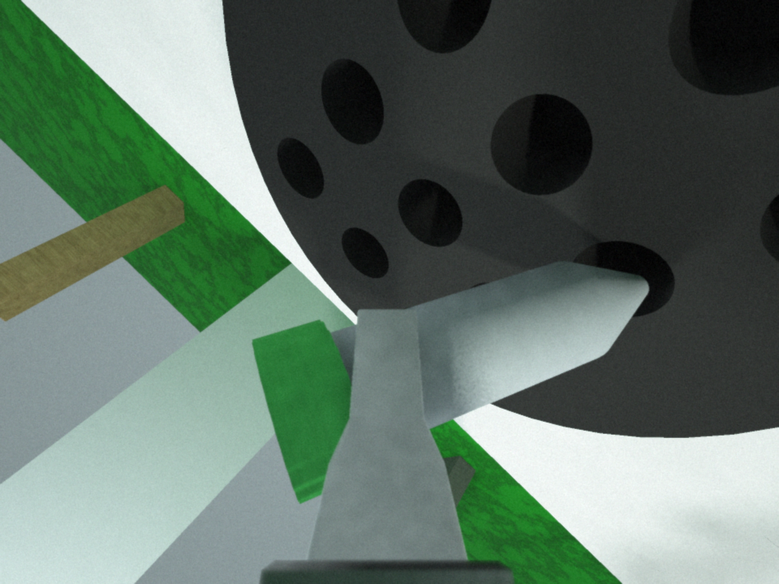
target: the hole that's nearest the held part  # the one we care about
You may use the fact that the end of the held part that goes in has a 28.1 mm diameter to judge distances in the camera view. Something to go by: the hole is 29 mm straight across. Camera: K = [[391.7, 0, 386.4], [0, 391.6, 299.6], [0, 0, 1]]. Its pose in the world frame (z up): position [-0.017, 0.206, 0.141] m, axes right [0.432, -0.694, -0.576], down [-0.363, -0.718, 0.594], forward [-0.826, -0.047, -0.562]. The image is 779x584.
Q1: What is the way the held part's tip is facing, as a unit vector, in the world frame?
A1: [0.25, -0.45, -0.86]

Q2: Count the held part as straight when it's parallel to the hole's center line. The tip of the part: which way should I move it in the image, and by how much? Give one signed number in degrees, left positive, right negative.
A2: 31°

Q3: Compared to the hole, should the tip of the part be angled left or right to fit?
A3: Left.

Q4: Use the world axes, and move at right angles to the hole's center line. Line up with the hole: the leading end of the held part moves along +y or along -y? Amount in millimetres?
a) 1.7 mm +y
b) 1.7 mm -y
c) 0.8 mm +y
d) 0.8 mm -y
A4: a

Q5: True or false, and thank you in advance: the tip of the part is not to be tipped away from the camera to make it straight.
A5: True

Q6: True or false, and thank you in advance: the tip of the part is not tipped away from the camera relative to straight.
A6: False

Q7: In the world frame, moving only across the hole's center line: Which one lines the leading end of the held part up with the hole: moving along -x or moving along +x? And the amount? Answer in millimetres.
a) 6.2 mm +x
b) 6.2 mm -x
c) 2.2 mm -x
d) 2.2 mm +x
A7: b

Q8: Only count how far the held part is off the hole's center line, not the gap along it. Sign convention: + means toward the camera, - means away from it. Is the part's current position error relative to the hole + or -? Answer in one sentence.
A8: The error is +.

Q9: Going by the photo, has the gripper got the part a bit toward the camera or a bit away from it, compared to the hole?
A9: A bit toward the camera, 3.7 mm.
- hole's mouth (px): (618, 281)
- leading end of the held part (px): (637, 286)
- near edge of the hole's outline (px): (632, 242)
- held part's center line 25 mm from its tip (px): (571, 310)
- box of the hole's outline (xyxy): [569, 240, 674, 317]
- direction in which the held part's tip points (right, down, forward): [0.91, -0.27, 0.30]
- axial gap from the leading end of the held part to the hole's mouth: 5.1 mm
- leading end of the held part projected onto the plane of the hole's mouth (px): (640, 276)
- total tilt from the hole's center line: 31°
